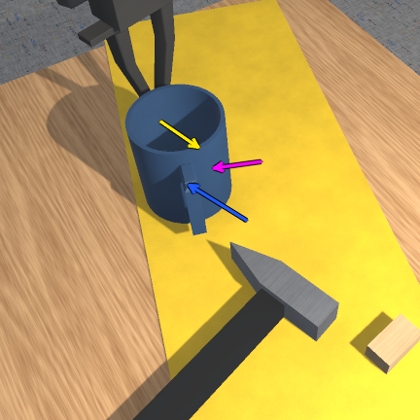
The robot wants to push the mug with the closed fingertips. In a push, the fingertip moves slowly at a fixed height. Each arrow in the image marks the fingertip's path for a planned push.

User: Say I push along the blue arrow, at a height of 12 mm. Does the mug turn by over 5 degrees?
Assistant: No.
